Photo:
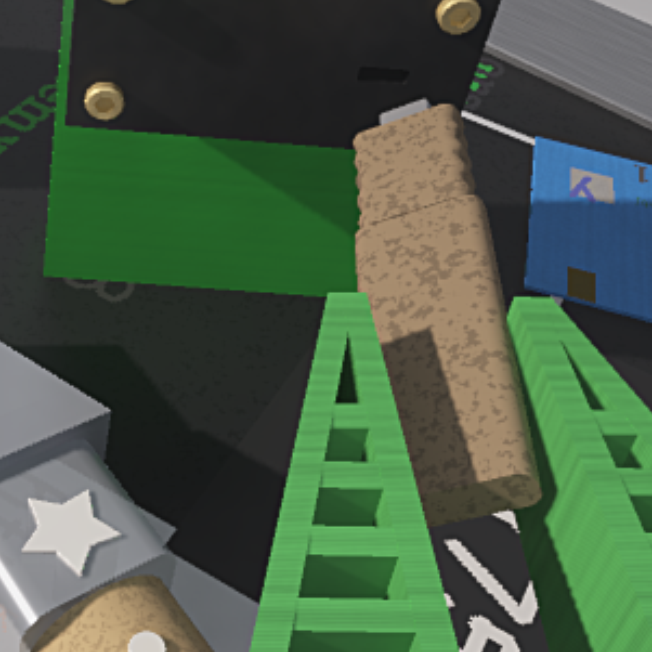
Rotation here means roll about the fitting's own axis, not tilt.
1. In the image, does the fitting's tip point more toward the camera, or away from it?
away
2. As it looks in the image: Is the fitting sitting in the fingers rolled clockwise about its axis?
no
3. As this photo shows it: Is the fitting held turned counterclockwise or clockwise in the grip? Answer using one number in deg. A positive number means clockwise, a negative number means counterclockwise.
-30
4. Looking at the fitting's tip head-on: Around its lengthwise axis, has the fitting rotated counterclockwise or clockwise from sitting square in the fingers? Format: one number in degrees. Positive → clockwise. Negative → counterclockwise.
30
